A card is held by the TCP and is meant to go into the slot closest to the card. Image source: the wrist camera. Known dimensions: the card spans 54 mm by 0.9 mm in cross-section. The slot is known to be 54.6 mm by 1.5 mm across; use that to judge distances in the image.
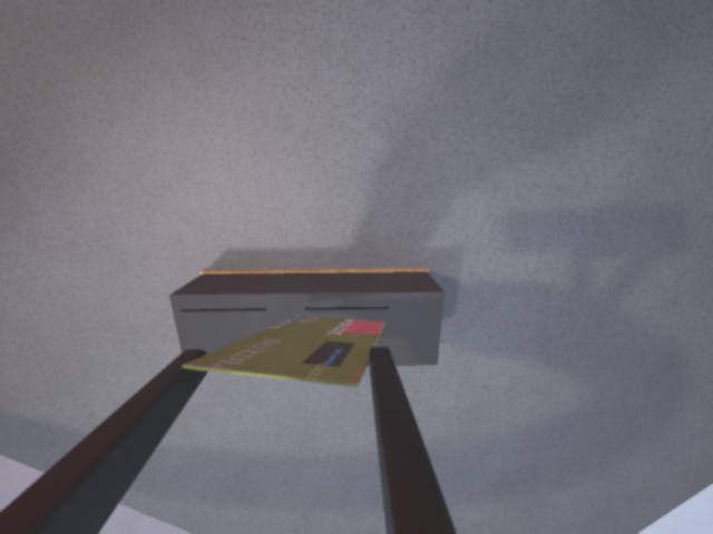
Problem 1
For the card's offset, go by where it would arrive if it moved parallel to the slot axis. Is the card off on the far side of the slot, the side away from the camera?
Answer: No

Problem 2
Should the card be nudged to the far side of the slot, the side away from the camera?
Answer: Yes

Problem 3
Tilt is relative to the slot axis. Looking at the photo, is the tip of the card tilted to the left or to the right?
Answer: To the right.

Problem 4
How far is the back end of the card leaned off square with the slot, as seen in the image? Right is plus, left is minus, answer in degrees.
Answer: -13°

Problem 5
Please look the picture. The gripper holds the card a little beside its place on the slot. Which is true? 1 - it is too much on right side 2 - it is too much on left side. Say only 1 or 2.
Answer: 2

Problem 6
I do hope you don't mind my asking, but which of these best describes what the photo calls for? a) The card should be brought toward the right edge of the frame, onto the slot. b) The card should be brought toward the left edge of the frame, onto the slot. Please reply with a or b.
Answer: a

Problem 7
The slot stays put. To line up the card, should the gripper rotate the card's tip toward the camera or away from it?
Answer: Rotate the tip 18° toward the camera.

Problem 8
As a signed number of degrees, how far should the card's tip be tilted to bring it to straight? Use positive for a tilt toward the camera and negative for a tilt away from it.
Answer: +18°

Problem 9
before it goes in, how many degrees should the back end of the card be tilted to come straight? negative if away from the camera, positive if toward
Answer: -18°
